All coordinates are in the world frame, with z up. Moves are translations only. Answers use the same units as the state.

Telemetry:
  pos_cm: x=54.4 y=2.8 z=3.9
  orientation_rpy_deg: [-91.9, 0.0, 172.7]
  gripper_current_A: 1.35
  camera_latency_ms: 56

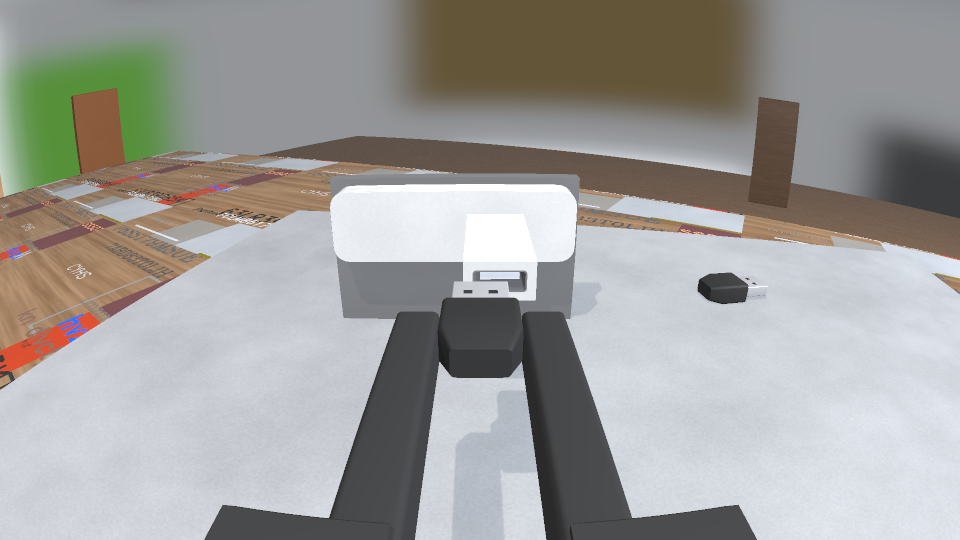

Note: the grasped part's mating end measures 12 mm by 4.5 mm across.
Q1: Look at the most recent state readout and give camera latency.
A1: 56 ms

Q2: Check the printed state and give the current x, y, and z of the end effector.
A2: x=54.4 y=2.8 z=3.9
